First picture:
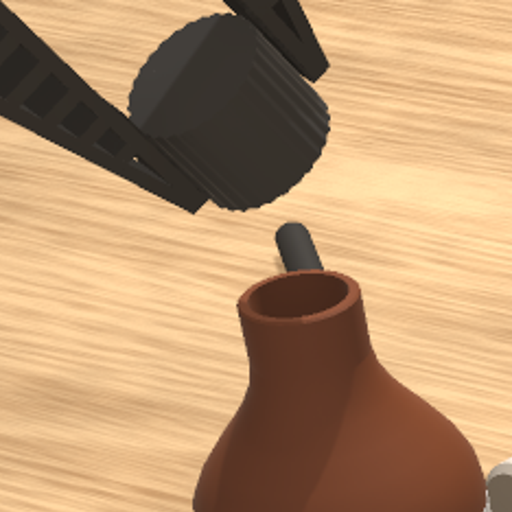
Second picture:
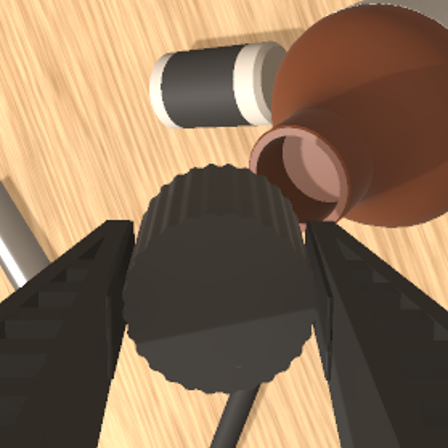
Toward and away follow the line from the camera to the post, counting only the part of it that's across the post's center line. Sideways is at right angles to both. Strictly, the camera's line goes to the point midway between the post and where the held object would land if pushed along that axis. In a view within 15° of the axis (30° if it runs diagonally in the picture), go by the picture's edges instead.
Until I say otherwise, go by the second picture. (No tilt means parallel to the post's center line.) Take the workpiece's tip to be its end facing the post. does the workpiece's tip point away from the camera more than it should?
yes

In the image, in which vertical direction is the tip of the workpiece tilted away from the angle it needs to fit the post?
Up
